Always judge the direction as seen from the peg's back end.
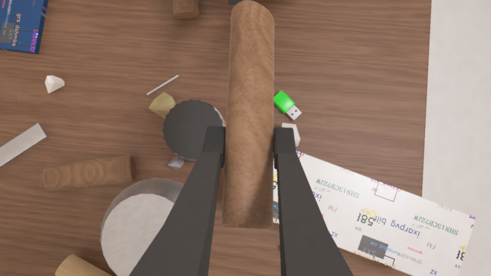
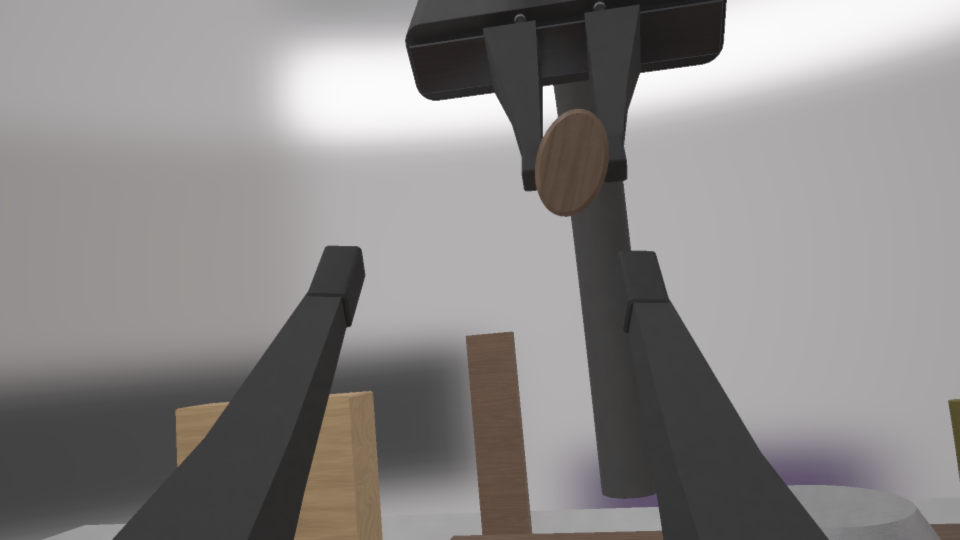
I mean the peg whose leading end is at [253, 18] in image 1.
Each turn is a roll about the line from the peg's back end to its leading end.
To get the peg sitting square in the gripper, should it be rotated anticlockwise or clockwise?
clockwise
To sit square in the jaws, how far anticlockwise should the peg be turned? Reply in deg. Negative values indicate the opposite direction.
-17
